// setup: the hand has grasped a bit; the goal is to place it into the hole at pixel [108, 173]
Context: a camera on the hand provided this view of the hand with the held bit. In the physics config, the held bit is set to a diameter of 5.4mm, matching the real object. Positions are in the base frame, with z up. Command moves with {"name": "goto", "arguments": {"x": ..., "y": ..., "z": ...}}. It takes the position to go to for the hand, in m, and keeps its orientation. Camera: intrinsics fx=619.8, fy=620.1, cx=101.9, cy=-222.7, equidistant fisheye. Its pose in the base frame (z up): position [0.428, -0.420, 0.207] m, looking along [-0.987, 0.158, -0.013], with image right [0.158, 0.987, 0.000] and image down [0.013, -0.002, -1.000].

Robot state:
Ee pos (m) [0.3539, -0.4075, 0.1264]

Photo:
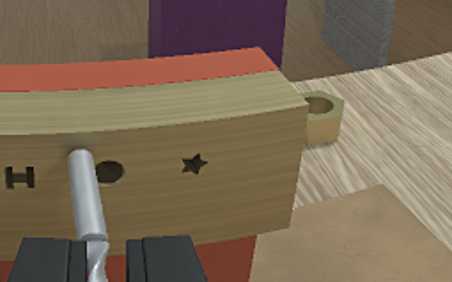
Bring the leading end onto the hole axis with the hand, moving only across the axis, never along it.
{"name": "goto", "arguments": {"x": 0.3541, "y": -0.4013, "z": 0.1204}}
